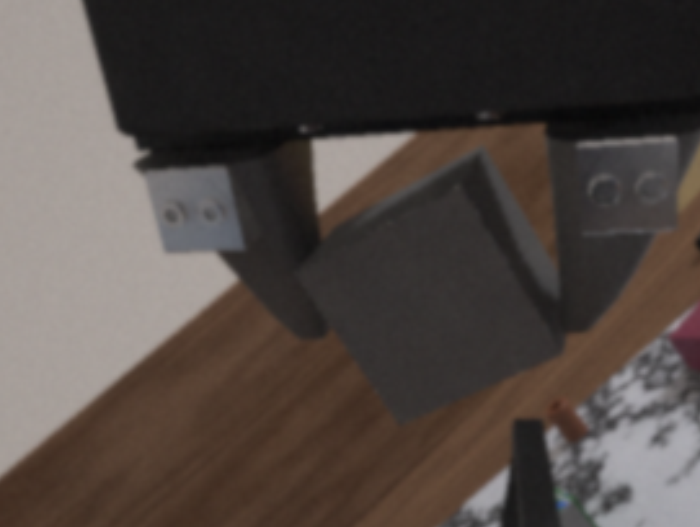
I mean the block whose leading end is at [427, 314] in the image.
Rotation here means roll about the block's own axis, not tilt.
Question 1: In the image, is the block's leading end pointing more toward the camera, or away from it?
toward

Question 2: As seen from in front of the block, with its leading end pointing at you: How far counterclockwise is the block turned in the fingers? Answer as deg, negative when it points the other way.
25

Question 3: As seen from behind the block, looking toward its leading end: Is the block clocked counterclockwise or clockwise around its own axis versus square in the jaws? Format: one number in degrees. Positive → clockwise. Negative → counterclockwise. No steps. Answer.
25

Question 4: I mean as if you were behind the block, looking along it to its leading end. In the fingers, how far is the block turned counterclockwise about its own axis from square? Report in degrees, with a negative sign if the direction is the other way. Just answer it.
-25

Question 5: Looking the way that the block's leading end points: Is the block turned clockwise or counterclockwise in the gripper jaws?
clockwise
